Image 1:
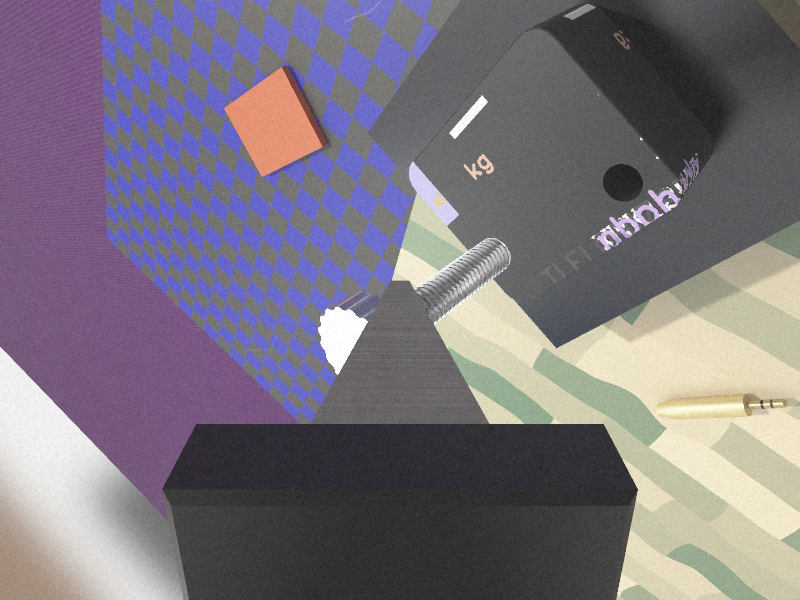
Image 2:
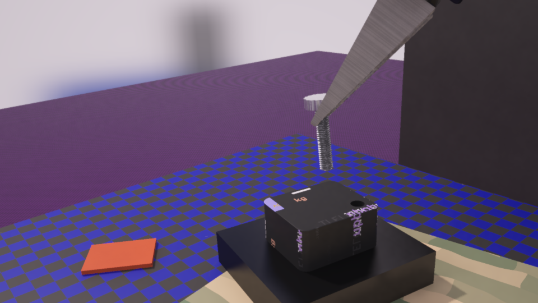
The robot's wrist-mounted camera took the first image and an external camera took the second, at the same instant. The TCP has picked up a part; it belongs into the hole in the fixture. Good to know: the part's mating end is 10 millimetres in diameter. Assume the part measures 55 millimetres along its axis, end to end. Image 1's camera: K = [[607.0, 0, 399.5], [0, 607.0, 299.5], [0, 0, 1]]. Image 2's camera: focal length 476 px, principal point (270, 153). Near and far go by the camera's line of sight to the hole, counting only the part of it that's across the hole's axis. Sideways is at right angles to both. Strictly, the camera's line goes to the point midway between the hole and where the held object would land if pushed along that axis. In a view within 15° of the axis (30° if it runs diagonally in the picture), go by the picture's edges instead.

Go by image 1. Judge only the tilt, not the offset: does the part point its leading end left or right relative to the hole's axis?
Right
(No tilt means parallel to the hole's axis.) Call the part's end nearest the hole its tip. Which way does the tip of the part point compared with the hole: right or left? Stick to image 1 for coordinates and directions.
Right
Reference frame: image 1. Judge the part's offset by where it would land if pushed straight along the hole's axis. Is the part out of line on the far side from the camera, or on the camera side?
On the far side from the camera, 21.9 mm.
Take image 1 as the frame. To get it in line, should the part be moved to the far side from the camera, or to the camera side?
To the camera side, 21.9 mm.
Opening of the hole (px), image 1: (622, 183)
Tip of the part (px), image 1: (496, 253)
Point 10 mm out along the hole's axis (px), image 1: (609, 197)
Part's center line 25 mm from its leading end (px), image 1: (440, 294)
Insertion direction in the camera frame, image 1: [0.58, -0.51, 0.64]
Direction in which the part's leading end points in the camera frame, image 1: [0.65, -0.45, 0.61]
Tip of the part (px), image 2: (326, 168)
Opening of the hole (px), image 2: (357, 203)
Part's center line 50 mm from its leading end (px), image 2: (320, 103)
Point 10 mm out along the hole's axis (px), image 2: (357, 192)
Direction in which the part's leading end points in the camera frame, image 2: [0.12, 0.95, 0.29]
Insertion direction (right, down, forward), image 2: [0.05, 0.94, 0.35]
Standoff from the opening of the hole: 32.2 mm
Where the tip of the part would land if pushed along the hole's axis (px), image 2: (326, 207)
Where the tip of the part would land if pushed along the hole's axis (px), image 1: (546, 205)
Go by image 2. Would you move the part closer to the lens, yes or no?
No
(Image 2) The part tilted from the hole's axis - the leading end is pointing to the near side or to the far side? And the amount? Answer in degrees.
Near side, 3°
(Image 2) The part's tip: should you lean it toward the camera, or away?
away
